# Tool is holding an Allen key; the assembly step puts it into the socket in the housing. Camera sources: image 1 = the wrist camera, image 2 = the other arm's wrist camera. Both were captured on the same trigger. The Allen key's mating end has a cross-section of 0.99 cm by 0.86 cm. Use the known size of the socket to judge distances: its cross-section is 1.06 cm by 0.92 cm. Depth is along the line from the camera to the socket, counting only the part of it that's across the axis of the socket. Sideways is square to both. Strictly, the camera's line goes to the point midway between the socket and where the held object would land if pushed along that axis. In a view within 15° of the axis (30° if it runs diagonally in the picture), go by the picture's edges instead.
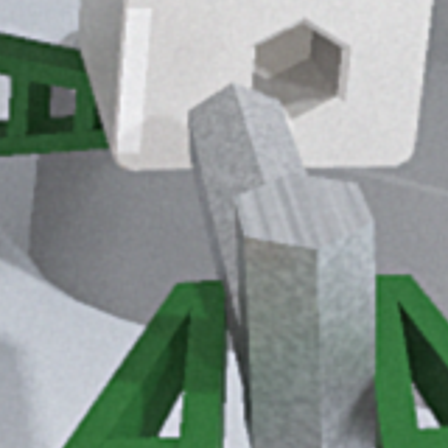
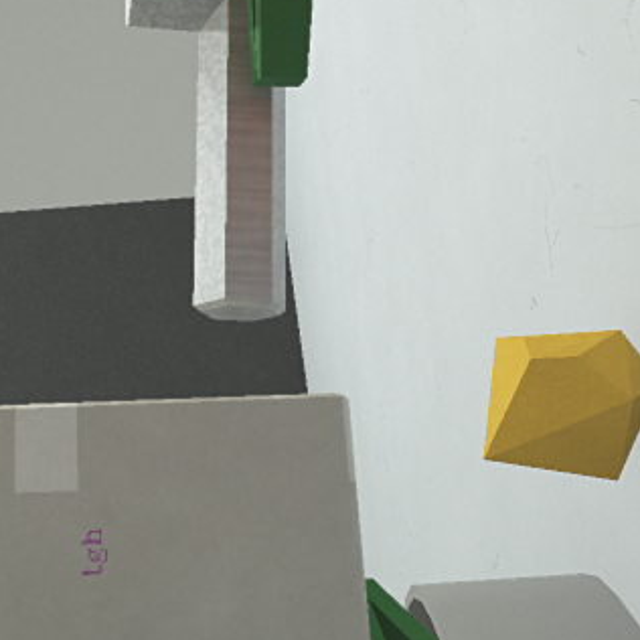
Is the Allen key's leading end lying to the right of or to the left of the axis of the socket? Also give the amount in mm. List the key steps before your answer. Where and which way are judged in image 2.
Leading end at [239, 313], socket at [231, 427]
Gap along the axis ≈ 10.7 mm
Pushed straight in, it lands at [245, 413]
Its miss has a component of 15.2 px right
Scale that way ≈ 9.37 px/mm
Offset = 15.2 / 9.37 = 1.6 mm
So: 1.6 mm right
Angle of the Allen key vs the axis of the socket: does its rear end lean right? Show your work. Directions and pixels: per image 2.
Leading end at [239, 313]
30 mm back along its center line: [242, 51]
If it were straight, that would be at [224, 59]
The difference has a component of 17.7 px right
At about 8.88 px/mm, that's 17.7 / 8.88 = 2.0 mm
Its rear end leans asin(2.0 / 30) = 4° that way, so its leading end points left
So: Yes
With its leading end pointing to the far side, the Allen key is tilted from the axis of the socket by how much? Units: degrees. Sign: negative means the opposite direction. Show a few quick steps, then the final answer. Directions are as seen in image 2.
Leading end at [239, 313]
30 mm back along its center line: [242, 51]
If it were straight, that would be at [224, 59]
The difference has a component of 7.7 px to the near side
At about 4.39 px/mm, that's 7.7 / 4.39 = 1.8 mm
Its rear end leans asin(1.8 / 30) = 3° that way, so its leading end points to the far side
So: 3
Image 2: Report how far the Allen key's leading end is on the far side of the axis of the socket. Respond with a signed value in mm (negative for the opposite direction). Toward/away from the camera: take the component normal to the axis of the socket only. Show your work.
Image 2: leading end at [239, 313], socket at [231, 427]
Image 1: leading end at [233, 127], socket at [298, 74]
Let g be the gap along the axis, d the offset away from image 2's camera, and s the offset to the right in image 2
s ≈ 1.6 mm
In image 2 it looks 12.0 mm out along the axis: 0.99 g - 0.16 d = 12.0
In image 1 it looks -7.7 mm across the axis (right is positive): 0.76 d - 0.65 s = -7.7
Solving: g = 10.7 mm, d = -8.8 mm
So: -8.8
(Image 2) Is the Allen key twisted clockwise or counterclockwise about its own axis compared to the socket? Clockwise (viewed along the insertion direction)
Counterclockwise
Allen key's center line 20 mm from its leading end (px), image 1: [268, 242]
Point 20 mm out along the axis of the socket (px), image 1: [354, 158]
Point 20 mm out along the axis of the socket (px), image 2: [221, 257]
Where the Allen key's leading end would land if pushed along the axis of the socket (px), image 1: [211, 83]
